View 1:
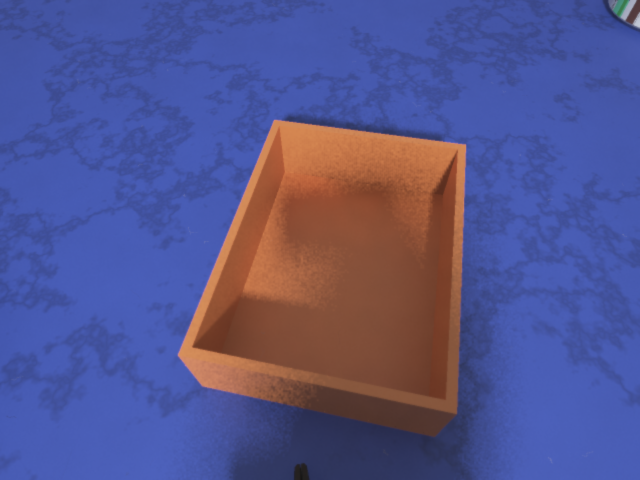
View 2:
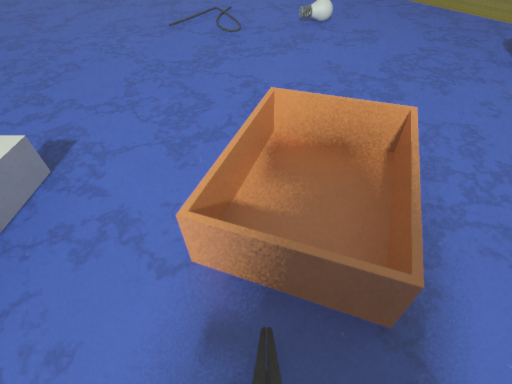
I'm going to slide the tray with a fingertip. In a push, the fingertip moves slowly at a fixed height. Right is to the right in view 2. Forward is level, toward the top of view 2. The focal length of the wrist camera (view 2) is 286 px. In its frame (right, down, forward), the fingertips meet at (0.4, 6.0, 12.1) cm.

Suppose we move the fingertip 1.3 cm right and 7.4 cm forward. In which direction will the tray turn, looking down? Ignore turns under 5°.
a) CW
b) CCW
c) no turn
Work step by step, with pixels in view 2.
The push goes from (266, 333) to (284, 204).
In view 2, it goes mostly up.
The center of mass is at (314, 183). Projected to the push's height, it's at (313, 188).
The push's line passes left of the center of mass.
Pushing up, left of the center of mass, turns it clockwise.
Answer: a
